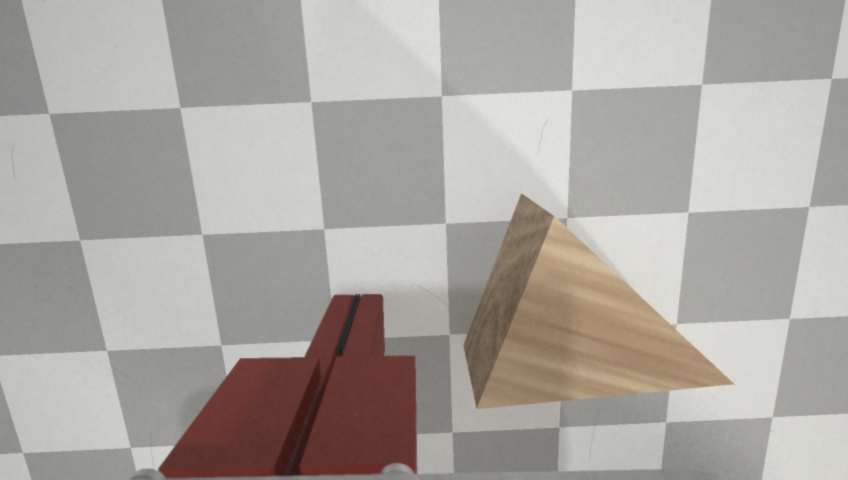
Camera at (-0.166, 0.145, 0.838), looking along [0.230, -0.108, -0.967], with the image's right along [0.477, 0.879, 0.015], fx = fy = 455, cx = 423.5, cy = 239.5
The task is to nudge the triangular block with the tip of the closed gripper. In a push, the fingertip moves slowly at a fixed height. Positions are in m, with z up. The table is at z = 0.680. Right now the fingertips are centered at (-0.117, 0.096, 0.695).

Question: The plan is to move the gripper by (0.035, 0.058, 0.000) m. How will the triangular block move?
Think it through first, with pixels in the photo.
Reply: The push goes from (359, 323) to (557, 329).
In the photo, it goes mostly right.
The center of mass is at (567, 312). Projected to the push's height, it's at (562, 306).
The push's line passes below the center of mass.
Pushing right, below the center of mass, turns it counterclockwise.
Answer: It slides, and turns counterclockwise by about 25° (seen from above).

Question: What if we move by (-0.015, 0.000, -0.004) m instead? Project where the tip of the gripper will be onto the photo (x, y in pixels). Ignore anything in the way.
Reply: (338, 283)

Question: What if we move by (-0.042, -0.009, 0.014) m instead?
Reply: (253, 243)
